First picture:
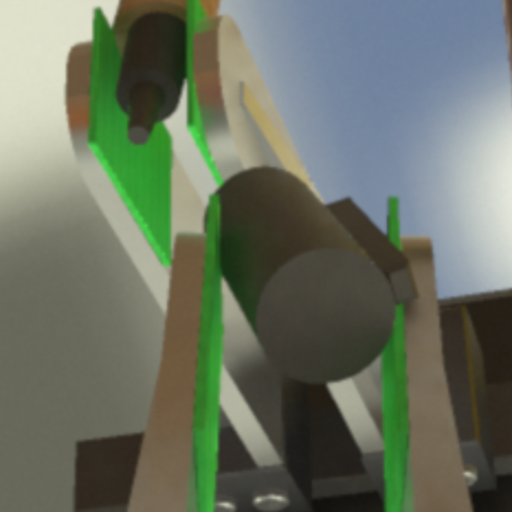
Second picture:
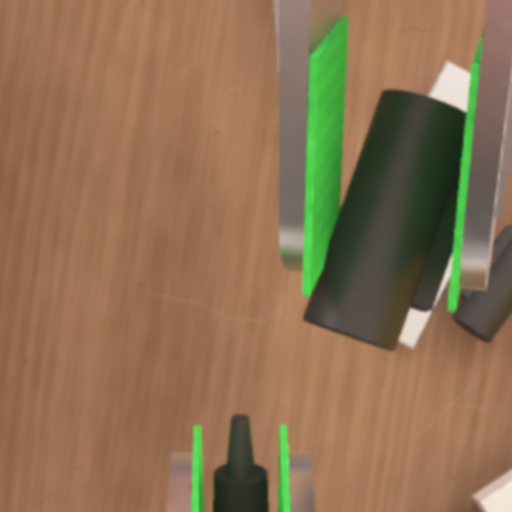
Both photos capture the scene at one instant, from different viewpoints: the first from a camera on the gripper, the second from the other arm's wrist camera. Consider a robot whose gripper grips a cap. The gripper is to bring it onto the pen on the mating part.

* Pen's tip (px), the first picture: (138, 136)
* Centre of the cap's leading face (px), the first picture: (261, 223)
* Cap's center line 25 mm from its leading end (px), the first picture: (317, 304)
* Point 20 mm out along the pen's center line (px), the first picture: (109, 254)
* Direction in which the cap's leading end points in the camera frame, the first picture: [-0.17, -0.24, 0.96]
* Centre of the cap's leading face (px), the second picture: (348, 336)
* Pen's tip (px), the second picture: (240, 417)
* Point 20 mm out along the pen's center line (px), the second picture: (238, 262)
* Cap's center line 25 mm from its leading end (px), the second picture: (419, 133)
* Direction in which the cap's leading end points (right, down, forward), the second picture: [-0.33, 0.94, 0.07]
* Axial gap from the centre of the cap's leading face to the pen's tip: 1.22 cm
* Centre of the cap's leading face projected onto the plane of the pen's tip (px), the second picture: (345, 431)
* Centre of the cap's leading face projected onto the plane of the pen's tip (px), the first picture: (269, 152)

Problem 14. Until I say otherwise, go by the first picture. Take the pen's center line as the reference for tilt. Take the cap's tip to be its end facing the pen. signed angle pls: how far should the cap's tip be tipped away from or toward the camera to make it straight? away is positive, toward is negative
-23°
